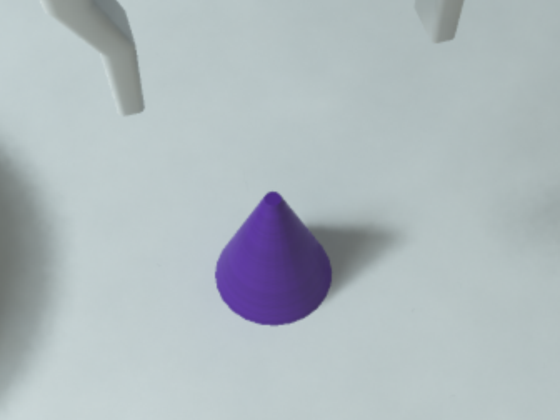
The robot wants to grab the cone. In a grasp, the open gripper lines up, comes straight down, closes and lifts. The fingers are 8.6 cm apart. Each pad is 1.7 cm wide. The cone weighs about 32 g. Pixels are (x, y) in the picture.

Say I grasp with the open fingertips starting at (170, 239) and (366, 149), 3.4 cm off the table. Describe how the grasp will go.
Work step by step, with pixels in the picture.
Way in: clear.
The fingers overlap it by 1.3 cm from their tips.
They meet a corner or a slope.
That's too steep for friction to hold.
Answer: It slips out as the fingers close.
